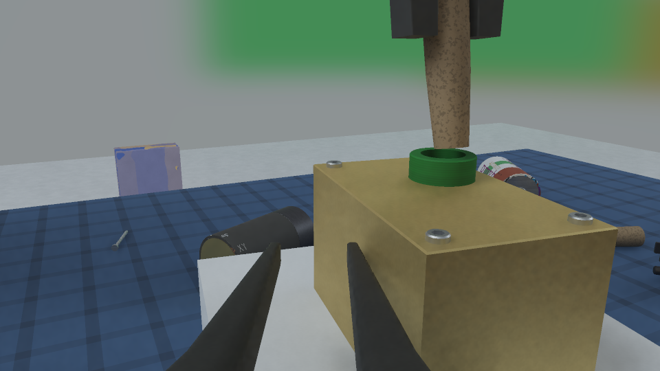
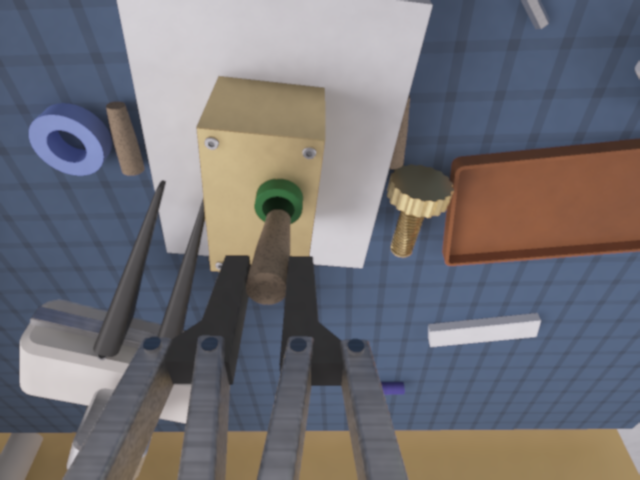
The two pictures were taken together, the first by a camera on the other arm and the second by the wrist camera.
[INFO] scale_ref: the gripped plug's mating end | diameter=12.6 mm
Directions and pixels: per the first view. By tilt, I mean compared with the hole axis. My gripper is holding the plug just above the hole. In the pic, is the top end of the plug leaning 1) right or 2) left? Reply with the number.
2

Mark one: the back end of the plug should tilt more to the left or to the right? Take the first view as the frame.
right

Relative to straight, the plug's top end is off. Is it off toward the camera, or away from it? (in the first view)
away

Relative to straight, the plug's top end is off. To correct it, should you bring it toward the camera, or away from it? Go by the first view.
toward

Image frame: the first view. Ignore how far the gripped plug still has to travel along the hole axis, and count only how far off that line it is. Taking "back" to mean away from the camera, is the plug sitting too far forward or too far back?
too far forward

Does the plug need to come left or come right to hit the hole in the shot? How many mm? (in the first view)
Left, 2 mm

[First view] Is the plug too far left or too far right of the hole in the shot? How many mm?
Right, 2 mm

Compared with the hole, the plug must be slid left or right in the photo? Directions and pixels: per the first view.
Left
